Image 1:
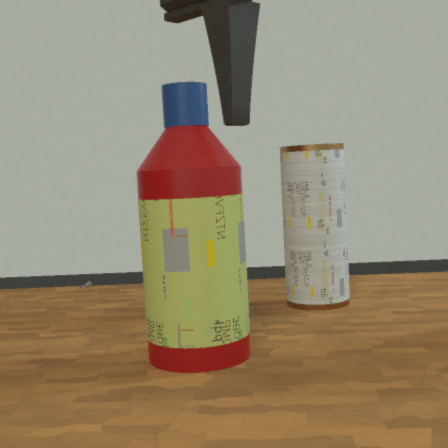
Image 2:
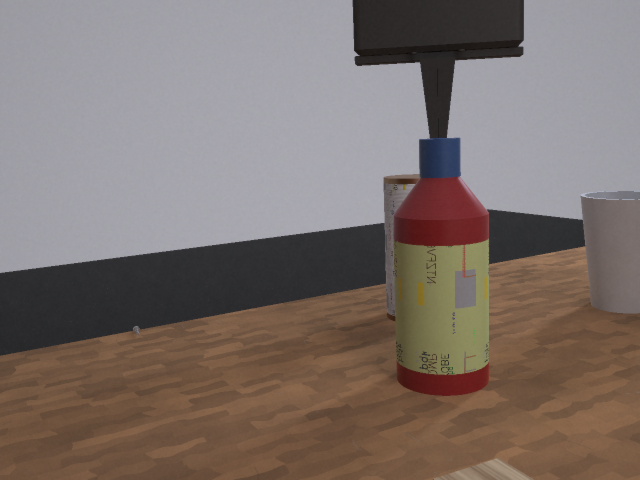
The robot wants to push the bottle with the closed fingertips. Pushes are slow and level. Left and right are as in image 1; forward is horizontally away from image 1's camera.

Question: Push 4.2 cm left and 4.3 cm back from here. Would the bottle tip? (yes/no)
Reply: yes
